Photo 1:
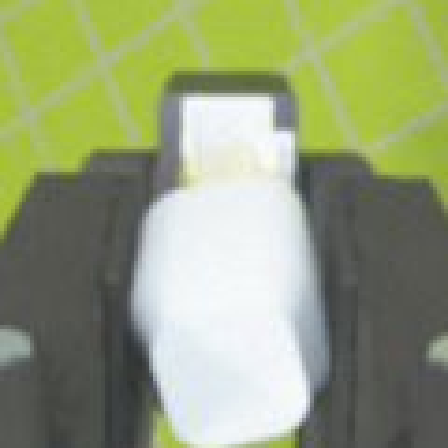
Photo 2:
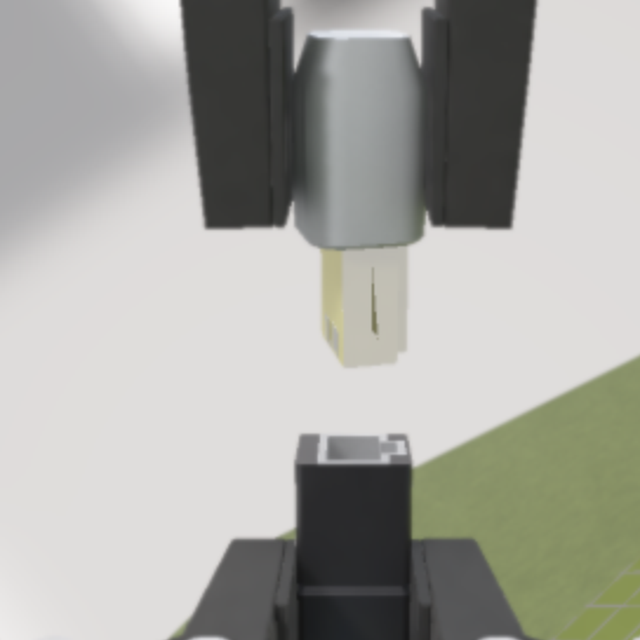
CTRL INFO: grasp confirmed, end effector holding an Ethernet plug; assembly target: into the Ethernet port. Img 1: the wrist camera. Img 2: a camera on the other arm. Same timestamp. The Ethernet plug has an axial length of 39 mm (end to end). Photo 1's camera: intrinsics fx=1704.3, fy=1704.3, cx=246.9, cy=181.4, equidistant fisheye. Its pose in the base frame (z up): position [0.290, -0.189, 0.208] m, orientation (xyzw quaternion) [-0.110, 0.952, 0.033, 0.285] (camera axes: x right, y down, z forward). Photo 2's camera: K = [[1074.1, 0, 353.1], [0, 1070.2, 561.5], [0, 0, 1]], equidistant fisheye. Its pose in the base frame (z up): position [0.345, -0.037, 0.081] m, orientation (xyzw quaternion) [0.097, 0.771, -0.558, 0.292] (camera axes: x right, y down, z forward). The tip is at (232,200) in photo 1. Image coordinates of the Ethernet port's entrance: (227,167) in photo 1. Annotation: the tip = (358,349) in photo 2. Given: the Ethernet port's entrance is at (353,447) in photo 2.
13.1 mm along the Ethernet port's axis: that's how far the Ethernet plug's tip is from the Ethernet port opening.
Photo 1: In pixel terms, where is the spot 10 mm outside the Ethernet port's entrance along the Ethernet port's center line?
(226,179)
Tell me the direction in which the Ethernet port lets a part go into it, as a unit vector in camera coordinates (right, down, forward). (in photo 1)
[-0.01, -0.13, 0.99]
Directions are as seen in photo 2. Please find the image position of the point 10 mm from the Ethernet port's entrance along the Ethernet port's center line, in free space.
(353,371)
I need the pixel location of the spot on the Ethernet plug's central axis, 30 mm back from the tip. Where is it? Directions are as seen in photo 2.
(358,109)
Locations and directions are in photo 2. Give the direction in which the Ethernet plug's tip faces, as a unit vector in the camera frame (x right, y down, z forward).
[0.00, 0.84, 0.54]
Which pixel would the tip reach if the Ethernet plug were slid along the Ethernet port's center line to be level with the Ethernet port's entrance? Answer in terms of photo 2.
(358,451)
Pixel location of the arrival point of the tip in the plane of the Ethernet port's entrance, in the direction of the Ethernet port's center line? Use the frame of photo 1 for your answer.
(232,182)
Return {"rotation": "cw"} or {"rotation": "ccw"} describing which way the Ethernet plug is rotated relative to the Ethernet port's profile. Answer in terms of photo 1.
{"rotation": "ccw"}
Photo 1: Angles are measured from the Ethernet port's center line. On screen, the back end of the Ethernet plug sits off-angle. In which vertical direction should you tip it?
Up
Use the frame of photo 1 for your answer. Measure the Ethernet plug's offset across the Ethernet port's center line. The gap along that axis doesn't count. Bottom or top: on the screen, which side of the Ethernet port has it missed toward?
bottom
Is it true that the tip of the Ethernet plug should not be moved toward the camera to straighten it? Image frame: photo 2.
No
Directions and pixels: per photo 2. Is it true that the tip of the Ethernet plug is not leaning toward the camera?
Yes
